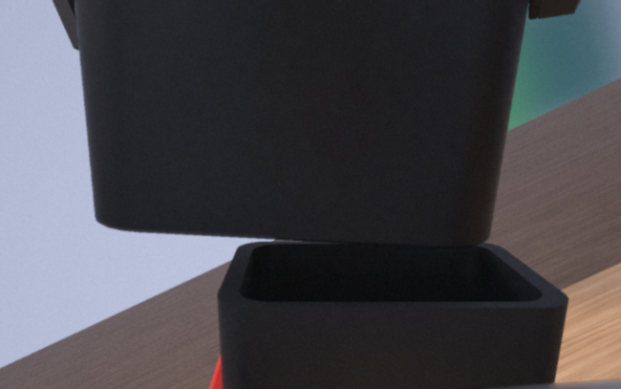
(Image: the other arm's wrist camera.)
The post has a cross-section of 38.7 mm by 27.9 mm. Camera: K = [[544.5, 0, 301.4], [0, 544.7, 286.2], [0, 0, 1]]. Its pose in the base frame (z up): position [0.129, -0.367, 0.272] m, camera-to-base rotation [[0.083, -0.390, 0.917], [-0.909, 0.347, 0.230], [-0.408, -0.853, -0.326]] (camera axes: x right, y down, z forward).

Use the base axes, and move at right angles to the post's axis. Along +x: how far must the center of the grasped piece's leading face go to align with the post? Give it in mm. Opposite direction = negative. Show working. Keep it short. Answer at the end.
Move right ≈ 10.9 mm, along [0.02, -0.91, -0.41]
Move farther from the camera ≈ -3.2 mm, along [1.00, 0.04, -0.06]
x: 10.9 × 0.02 + -3.2 × 1.0 = -3.0 mm
Answer: -3.0
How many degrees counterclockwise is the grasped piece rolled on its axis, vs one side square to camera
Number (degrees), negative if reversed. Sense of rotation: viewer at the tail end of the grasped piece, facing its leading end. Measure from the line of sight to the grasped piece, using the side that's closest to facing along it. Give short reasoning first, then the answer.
Across its leading end, its midline runs from [129, 198] to [466, 215]
Square to the camera, that would run from [126, 200] to [464, 213]
So it's rolled about 3° clockwise
Answer: -3
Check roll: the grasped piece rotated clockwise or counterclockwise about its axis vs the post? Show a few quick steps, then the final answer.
Across its leading end, its midline runs from [129, 198] to [466, 215]
Matched to the post, that would run from [126, 199] to [464, 213]
So it's rolled about 3° clockwise
Answer: clockwise
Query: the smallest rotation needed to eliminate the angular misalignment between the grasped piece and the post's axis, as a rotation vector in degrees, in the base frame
[-2, 1, 1]
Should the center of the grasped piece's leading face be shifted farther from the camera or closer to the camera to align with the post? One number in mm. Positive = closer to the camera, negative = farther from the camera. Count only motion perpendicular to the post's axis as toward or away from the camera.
3.2
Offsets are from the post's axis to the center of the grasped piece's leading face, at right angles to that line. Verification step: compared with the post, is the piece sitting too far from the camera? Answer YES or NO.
YES
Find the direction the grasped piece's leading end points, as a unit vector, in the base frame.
[-0.05, 0.44, -0.90]
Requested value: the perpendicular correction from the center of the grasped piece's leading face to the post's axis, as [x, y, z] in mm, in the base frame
[-3.0, -10.1, -4.2]
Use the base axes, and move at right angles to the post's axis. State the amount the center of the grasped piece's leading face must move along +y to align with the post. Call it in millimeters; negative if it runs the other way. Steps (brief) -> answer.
Move right ≈ 10.9 mm, along [0.02, -0.91, -0.41]
Move farther from the camera ≈ -3.2 mm, along [1.00, 0.04, -0.06]
y: 10.9 × -0.91 + -3.2 × 0.04 = -10.0 mm
Answer: -10.0
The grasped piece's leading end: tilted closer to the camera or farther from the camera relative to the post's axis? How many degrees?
farther, 1°
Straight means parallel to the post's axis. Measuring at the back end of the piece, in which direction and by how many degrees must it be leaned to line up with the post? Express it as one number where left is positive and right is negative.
+2°
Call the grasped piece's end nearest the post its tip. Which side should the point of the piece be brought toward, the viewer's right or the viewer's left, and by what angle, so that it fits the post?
The viewer's right, 2°
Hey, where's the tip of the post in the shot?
[379, 268]
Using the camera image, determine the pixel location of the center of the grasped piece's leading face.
[296, 206]
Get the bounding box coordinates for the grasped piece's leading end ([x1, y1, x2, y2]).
[73, 177, 505, 252]
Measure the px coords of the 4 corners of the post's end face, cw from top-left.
[240, 241], [494, 241], [583, 307], [211, 307]
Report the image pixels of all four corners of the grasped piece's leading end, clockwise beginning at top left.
[73, 229], [165, 177], [442, 191], [505, 252]
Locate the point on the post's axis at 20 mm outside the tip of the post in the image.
[387, 103]
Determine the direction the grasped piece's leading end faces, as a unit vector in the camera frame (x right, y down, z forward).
[-0.04, 0.94, 0.35]
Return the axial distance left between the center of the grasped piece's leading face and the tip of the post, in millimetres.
7.2 mm
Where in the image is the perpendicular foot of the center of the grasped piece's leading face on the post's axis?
[382, 212]
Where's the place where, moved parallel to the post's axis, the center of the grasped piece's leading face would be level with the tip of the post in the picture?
[296, 259]
